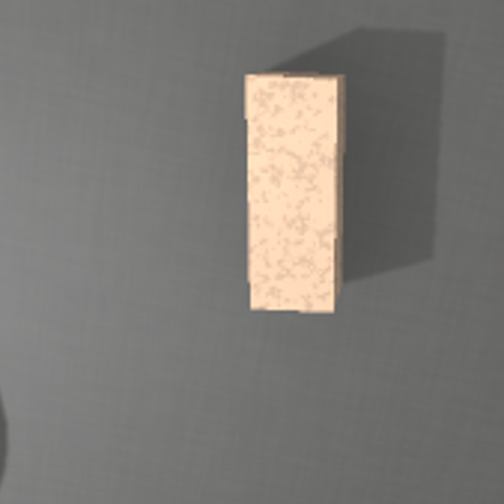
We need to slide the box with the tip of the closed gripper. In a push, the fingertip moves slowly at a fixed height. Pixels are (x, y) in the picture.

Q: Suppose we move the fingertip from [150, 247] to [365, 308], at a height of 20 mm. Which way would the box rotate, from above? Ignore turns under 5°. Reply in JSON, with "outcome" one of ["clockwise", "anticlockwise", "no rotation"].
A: {"outcome": "anticlockwise"}
